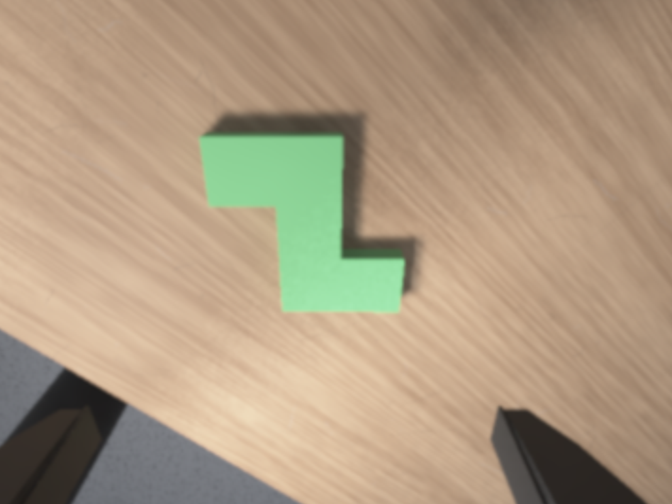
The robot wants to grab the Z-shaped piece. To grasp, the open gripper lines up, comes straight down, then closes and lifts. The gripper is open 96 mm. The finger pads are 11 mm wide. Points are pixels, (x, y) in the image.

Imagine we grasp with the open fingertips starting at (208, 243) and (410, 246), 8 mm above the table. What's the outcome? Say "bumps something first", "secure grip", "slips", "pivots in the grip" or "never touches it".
secure grip
